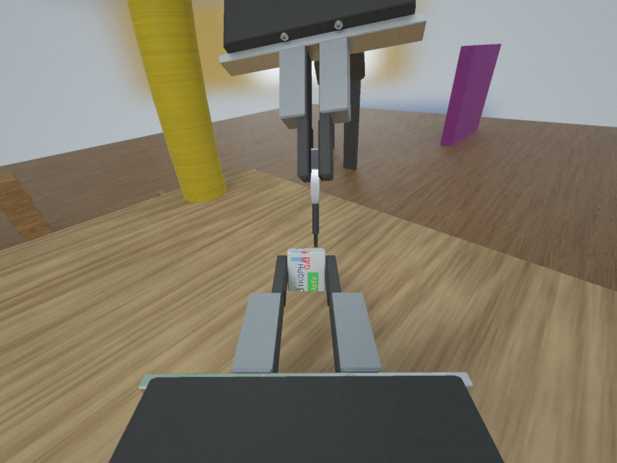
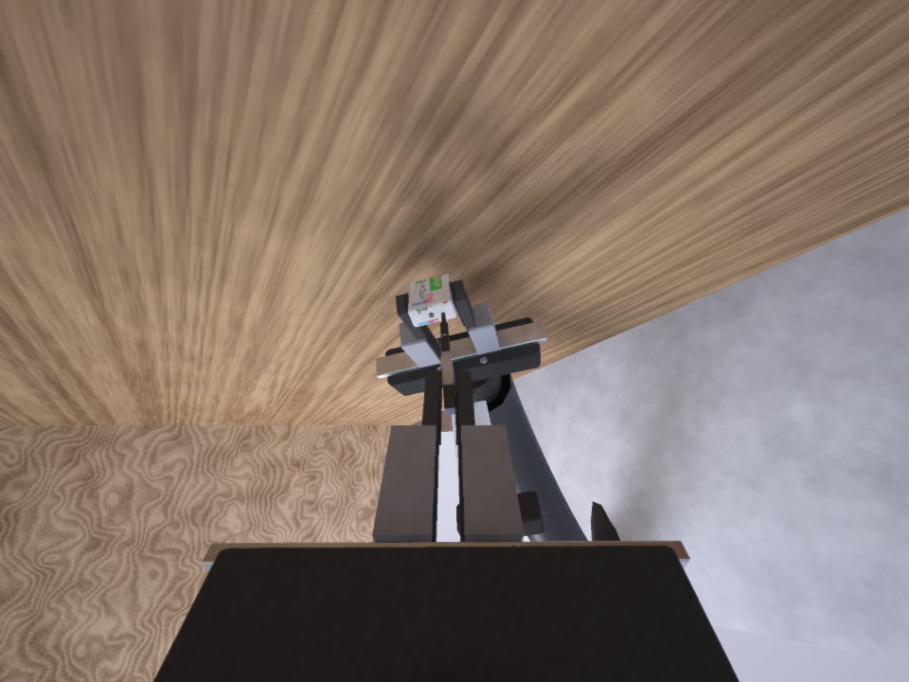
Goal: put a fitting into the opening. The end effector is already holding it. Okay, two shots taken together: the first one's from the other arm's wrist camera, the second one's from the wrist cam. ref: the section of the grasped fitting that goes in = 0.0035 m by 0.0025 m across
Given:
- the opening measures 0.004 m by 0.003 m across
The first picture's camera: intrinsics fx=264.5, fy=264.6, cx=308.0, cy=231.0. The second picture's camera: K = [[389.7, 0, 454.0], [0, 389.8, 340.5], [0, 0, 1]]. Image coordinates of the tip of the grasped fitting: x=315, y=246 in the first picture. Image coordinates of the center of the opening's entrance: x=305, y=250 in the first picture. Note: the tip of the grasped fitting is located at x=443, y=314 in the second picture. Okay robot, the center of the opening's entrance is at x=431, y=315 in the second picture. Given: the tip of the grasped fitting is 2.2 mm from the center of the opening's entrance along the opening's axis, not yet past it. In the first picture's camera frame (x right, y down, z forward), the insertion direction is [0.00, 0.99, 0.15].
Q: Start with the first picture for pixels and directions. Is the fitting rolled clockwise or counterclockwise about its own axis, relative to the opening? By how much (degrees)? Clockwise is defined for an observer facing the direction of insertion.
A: Hard to tell from this view: probably between 46° clockwise and 1° counterclockwise. A closer look or another angle would help.
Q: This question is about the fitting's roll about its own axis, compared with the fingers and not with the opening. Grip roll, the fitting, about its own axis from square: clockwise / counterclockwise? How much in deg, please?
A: Unclear from this view: probably between 5° clockwise and 42° counterclockwise. A closer look or another angle would help.
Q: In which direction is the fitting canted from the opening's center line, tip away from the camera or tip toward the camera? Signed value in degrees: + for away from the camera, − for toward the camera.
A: 3
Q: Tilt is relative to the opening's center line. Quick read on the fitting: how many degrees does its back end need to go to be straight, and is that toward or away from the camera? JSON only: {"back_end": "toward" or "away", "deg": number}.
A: {"back_end": "away", "deg": 3}
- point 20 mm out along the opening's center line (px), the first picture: x=305, y=220
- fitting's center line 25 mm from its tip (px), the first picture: x=315, y=209
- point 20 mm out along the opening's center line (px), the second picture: x=432, y=340
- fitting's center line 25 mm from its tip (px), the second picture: x=445, y=347
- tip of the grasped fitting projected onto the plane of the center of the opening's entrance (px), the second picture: x=443, y=311
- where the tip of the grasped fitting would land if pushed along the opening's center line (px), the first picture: x=315, y=249
